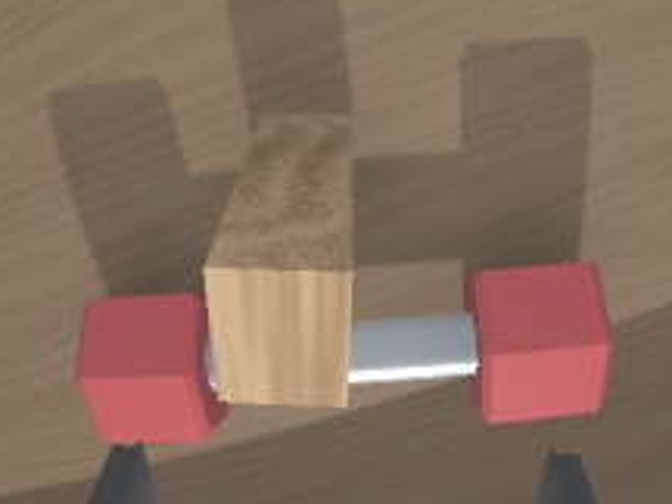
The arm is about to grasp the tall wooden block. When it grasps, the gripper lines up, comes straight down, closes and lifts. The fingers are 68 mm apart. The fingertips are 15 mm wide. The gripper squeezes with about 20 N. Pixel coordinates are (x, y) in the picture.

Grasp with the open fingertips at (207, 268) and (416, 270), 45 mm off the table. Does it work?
Yes.
